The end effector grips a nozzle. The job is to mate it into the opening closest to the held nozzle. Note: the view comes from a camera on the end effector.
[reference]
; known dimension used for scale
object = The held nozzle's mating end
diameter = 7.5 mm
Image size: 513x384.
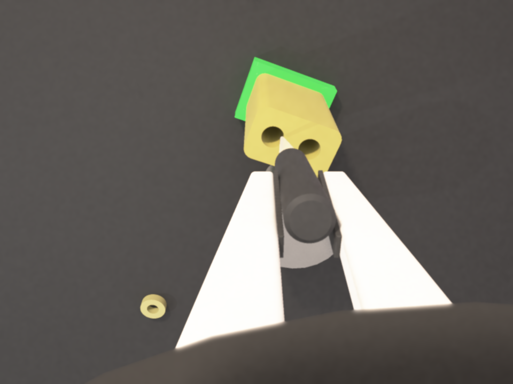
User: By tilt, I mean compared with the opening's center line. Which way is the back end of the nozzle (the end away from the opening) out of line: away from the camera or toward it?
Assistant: Toward it
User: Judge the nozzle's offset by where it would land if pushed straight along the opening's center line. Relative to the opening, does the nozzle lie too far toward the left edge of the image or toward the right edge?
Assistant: It lies too far toward the right edge.
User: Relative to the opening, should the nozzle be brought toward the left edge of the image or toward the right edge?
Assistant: It should be brought toward the left edge.
